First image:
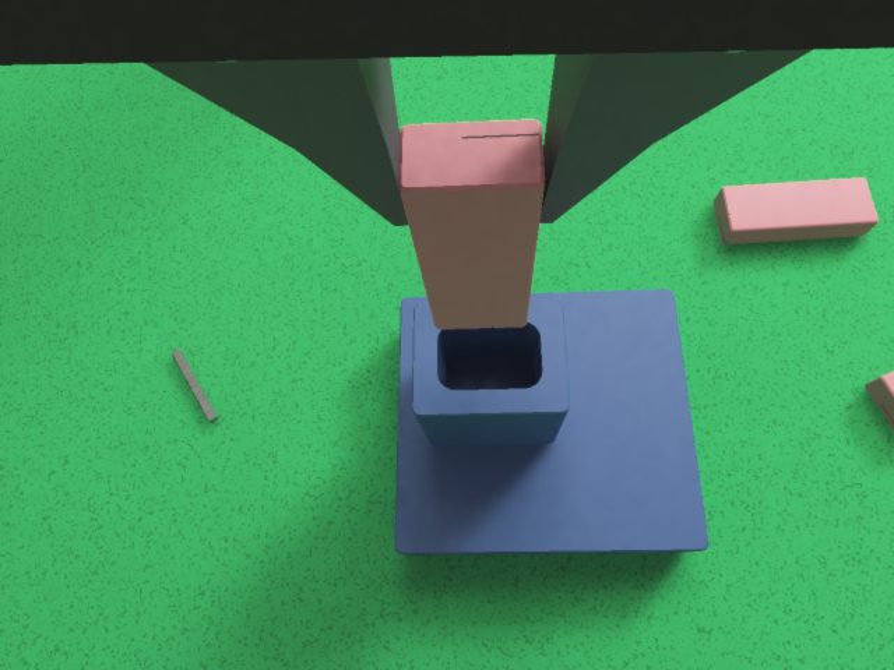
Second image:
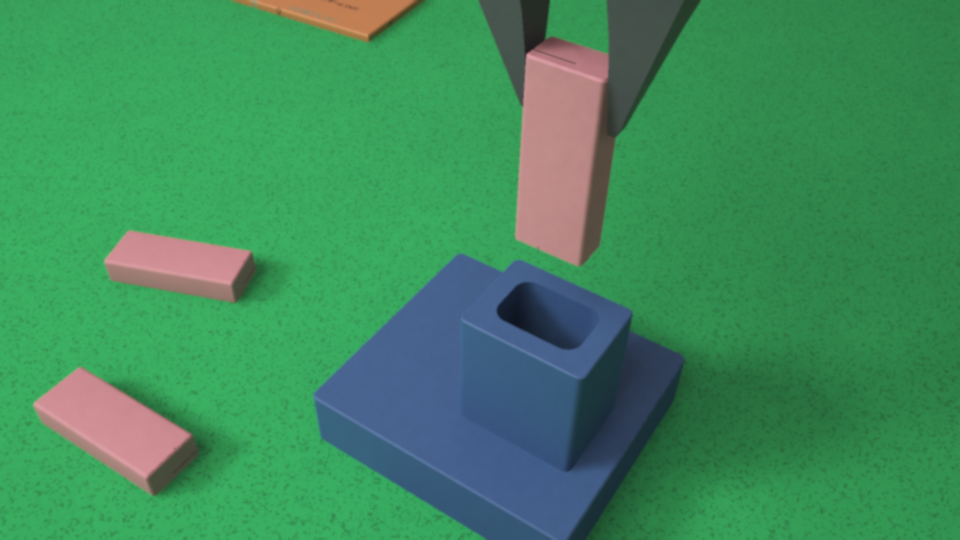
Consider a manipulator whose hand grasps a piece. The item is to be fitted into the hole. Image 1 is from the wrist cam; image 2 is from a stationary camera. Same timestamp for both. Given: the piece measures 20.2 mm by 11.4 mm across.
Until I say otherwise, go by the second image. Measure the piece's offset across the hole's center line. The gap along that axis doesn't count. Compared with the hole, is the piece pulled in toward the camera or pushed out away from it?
Pulled in

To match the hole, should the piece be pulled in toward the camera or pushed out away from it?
Pushed out
